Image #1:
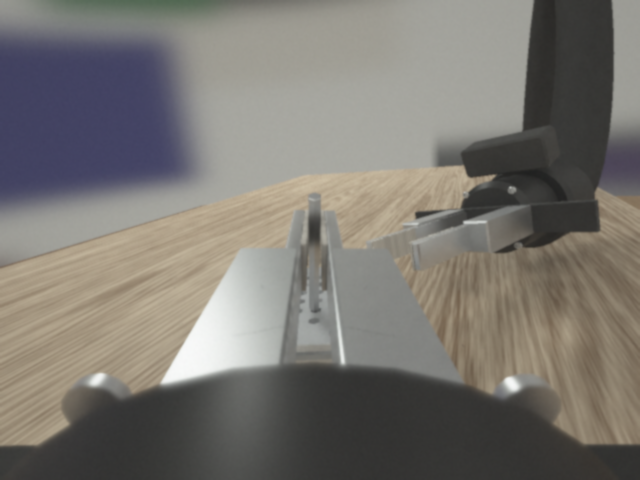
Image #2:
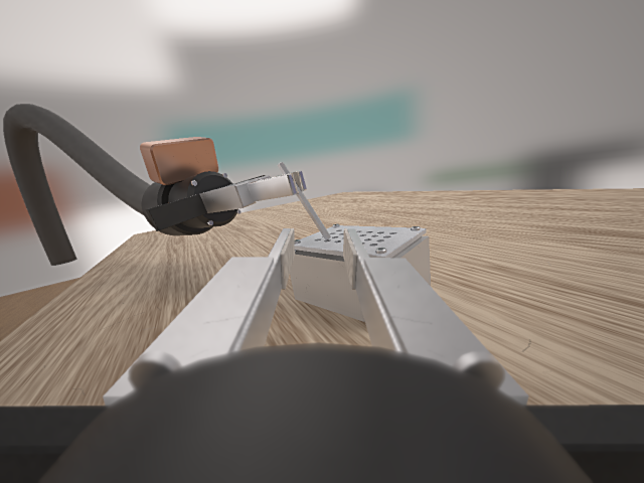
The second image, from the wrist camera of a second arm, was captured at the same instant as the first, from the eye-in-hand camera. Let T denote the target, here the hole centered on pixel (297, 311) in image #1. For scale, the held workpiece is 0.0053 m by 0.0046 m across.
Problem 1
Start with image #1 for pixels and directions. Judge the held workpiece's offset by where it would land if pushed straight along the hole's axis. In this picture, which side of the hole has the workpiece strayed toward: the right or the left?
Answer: It has strayed toward the right.

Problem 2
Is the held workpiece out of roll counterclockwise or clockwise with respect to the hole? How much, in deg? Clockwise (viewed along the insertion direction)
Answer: Can't tell exactly from this view: somewhere between 4° clockwise and 35° counterclockwise. A closer look or another angle would help.

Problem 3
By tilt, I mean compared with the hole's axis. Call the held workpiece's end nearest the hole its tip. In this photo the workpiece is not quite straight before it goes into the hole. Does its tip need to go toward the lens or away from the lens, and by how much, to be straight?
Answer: Toward the lens, 27°

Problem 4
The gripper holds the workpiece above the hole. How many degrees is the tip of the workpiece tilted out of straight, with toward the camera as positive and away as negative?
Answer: -27°

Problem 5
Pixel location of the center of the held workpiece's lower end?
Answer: [314, 307]

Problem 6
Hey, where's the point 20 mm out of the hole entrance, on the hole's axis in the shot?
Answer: [292, 273]

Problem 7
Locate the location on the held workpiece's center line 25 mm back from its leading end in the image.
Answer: [314, 272]

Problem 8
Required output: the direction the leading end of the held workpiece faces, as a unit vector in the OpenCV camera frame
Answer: [-0.01, 0.76, 0.65]

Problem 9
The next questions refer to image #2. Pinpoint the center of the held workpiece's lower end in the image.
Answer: [328, 239]

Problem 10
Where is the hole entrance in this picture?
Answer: [334, 237]

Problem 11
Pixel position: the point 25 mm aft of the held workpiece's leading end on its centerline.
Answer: [310, 210]

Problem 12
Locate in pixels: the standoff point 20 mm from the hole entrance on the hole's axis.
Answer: [331, 211]

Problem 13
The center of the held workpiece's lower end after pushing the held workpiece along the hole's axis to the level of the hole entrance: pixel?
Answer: [328, 240]

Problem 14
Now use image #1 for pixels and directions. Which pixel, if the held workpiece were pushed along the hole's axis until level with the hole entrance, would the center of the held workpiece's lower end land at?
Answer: [314, 309]

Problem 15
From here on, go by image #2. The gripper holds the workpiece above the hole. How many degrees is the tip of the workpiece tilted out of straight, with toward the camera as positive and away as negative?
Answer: +11°

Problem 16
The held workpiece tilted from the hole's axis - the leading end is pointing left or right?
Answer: right

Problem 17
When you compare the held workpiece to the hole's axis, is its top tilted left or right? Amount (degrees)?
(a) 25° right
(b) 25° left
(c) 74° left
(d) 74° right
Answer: b
